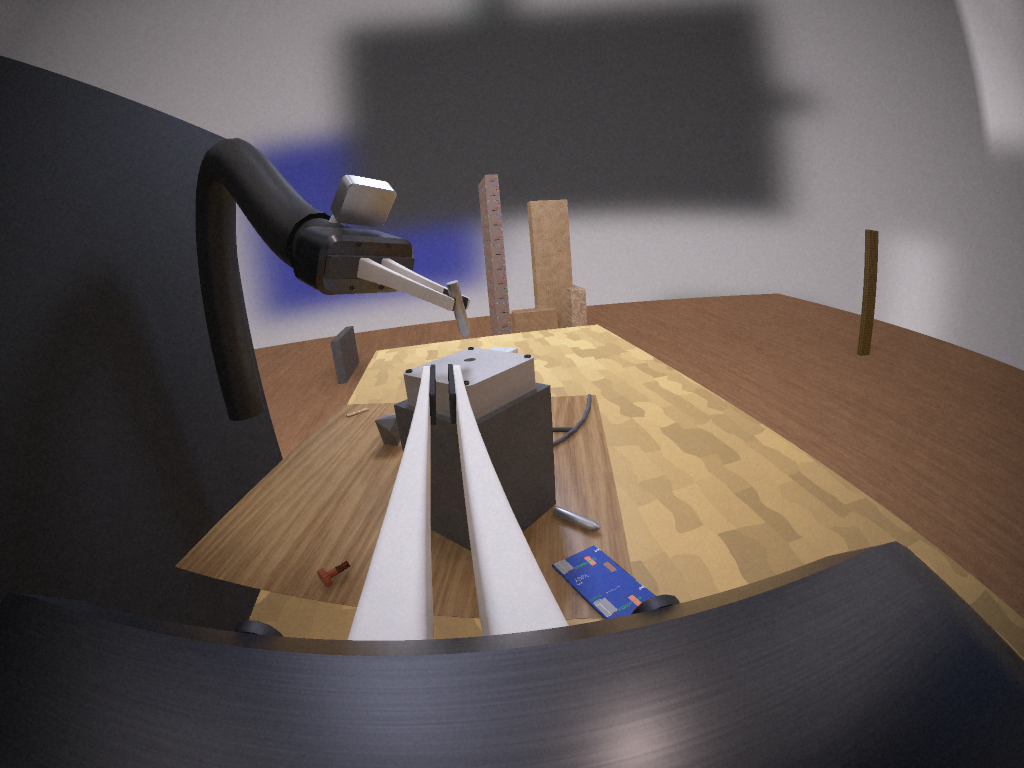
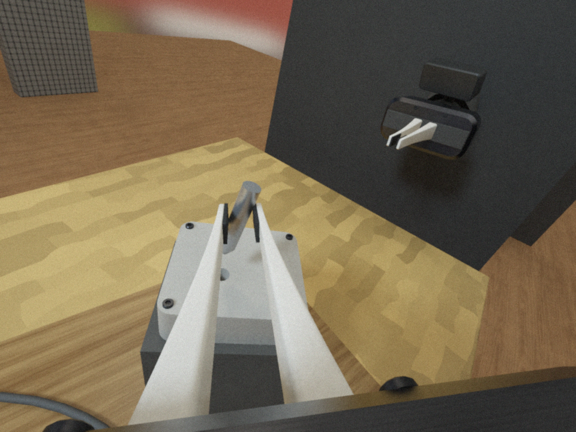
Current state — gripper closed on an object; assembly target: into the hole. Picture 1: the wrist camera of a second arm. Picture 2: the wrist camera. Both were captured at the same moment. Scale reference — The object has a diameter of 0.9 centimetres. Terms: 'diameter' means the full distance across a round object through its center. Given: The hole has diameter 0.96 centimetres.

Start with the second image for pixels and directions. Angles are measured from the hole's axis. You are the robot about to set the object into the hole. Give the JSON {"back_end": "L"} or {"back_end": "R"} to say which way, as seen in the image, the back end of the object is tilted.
{"back_end": "R"}
